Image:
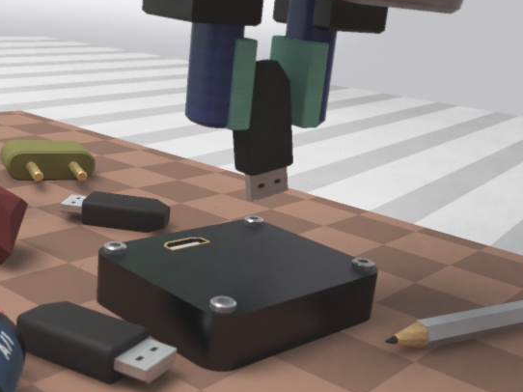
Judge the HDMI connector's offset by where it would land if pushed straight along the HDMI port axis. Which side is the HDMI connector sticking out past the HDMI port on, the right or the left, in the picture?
right
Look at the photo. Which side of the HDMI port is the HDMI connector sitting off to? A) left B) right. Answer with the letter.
B
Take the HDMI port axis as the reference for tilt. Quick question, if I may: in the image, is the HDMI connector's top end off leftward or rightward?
It is off 9° leftward.
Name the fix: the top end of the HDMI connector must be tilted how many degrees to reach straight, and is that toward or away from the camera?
5 degrees away from the camera
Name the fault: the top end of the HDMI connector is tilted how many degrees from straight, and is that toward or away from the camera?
5 degrees toward the camera
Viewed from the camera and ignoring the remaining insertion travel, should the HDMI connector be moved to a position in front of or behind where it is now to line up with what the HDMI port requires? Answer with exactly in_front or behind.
in_front
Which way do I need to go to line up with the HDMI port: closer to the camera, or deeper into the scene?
Closer to the camera.
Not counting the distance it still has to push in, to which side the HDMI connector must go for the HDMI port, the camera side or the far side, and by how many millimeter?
To the camera side, 5.4 mm.
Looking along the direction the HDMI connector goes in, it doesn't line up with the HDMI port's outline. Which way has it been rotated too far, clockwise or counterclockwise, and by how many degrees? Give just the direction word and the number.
clockwise 10
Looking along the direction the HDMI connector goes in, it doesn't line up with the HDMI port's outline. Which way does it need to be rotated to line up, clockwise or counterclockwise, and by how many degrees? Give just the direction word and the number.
counterclockwise 10
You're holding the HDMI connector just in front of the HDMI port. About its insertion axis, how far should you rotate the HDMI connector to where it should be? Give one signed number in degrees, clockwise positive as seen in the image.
-10°
